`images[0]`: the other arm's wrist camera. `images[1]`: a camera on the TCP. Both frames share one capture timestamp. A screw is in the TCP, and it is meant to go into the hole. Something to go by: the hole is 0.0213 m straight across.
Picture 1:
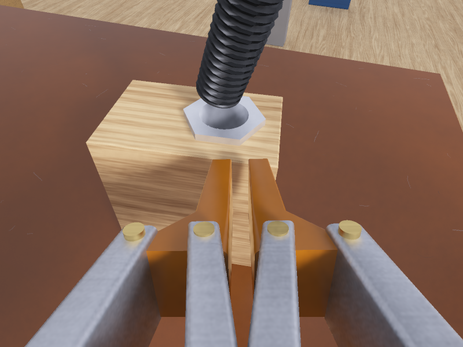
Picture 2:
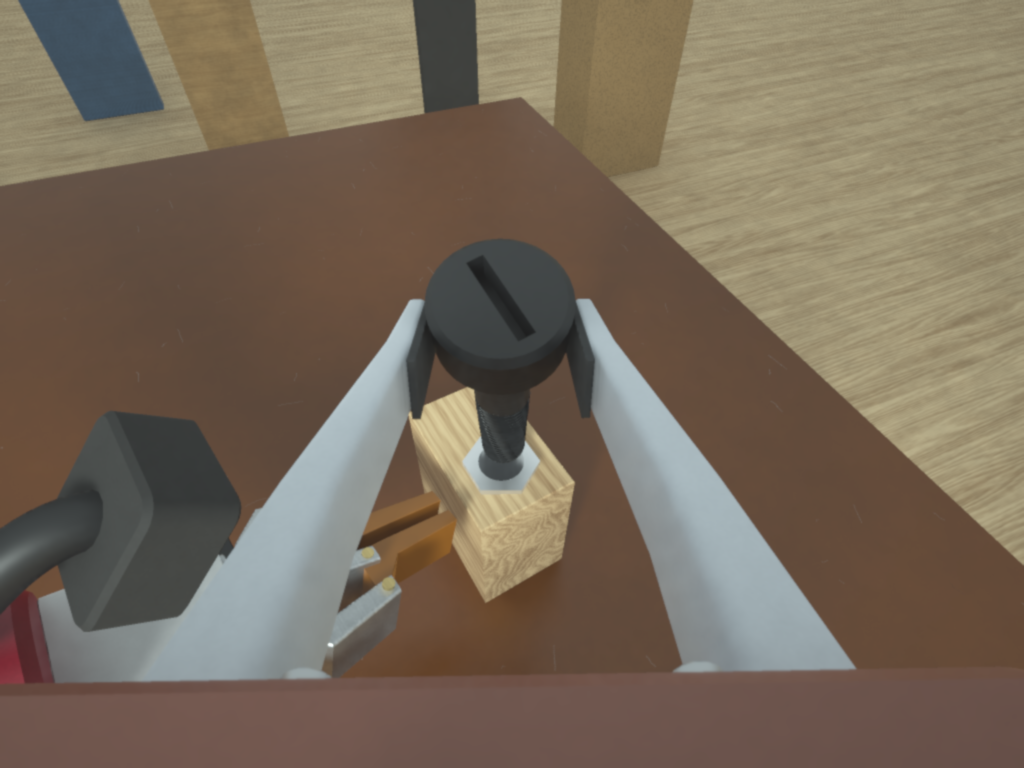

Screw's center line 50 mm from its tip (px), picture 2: (502, 404)
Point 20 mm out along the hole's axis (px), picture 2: (501, 435)

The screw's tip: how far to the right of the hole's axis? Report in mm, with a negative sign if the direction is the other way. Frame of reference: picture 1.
-2.3
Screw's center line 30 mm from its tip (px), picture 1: (240, 26)
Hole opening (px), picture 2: (501, 461)
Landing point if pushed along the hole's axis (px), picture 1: (218, 109)
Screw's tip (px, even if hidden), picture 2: (503, 443)

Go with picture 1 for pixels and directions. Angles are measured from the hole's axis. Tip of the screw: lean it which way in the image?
Right

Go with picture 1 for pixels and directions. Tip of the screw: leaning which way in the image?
Left
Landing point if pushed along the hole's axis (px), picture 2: (503, 453)
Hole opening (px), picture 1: (224, 113)
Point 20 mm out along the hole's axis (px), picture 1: (224, 70)
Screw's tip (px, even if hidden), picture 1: (218, 91)

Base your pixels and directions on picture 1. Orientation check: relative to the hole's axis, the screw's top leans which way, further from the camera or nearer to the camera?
Nearer

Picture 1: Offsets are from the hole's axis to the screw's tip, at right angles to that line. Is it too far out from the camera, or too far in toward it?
Too far out from the camera, 3.3 mm.

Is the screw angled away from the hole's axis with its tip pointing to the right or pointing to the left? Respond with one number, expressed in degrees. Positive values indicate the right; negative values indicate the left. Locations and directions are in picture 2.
0
